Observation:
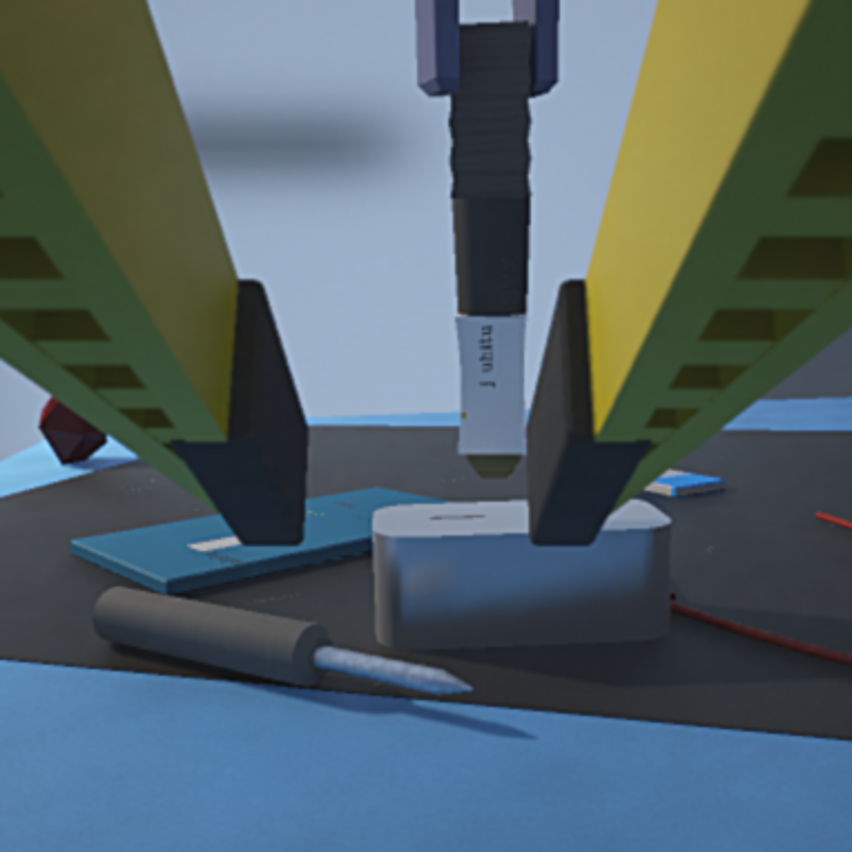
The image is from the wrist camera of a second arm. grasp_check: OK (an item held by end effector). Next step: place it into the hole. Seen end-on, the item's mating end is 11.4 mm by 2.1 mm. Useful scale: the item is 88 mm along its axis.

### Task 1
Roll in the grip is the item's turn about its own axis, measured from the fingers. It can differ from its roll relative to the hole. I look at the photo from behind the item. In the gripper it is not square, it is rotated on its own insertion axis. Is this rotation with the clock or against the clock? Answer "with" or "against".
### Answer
with
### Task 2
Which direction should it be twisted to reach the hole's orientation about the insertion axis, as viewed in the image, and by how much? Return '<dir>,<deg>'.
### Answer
counterclockwise,11
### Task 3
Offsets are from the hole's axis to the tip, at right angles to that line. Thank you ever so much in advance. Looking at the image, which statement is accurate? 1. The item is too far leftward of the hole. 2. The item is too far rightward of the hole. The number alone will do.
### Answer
2
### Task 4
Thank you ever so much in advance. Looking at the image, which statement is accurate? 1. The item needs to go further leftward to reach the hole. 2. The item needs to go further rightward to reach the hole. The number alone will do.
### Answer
1
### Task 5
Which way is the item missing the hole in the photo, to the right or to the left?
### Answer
It's missing it to the right.
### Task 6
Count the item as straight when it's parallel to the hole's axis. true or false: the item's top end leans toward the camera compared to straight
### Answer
true
